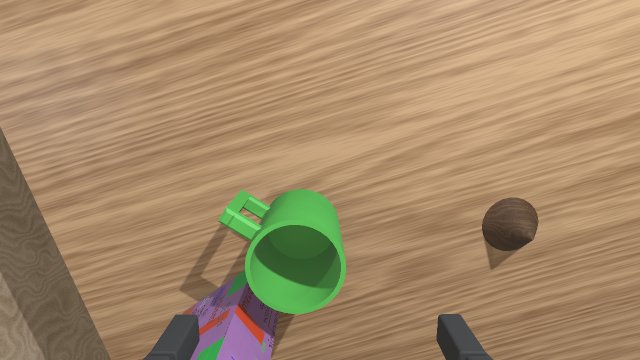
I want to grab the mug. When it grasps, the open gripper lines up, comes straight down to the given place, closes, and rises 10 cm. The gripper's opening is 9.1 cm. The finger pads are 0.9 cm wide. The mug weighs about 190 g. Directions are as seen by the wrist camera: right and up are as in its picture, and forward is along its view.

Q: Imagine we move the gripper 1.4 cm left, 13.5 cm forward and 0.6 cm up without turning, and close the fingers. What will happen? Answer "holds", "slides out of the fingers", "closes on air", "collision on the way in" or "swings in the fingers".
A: holds

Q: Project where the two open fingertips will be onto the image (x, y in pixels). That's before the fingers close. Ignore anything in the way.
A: (239, 247) and (360, 247)

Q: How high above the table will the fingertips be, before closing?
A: 6.2 cm

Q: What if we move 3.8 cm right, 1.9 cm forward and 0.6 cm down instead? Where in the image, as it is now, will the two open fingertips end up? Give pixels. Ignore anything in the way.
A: (300, 323) and (509, 323)

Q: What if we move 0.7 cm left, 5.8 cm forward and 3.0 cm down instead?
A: (220, 341) and (389, 341)
